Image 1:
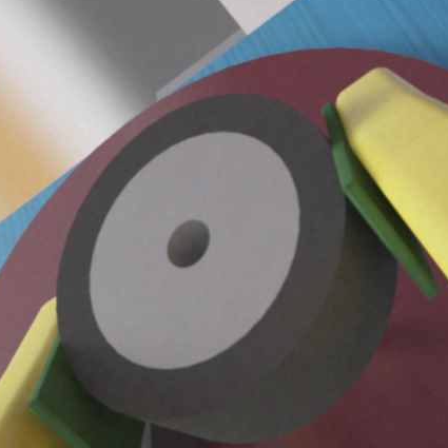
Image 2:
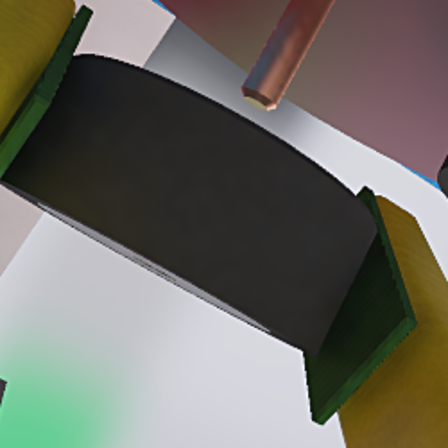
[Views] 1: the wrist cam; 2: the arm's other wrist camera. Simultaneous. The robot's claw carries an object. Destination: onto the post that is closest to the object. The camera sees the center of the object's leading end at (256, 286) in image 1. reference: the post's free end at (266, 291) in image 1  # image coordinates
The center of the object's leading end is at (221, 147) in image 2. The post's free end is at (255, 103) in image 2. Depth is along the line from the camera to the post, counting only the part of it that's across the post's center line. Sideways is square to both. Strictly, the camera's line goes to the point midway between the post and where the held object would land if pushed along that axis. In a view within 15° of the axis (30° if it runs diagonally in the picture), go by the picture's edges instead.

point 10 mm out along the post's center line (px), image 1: (233, 271)
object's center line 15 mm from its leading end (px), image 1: (200, 250)
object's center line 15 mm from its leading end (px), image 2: (164, 248)
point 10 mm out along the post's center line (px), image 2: (220, 165)
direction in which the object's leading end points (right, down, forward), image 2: [0.47, -0.85, 0.25]
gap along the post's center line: 8 mm
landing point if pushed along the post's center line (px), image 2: (251, 93)
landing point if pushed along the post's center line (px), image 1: (284, 303)

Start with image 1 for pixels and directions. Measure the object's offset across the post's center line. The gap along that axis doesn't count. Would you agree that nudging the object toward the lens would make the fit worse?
Yes

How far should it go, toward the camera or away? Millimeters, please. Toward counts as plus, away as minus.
-4 mm
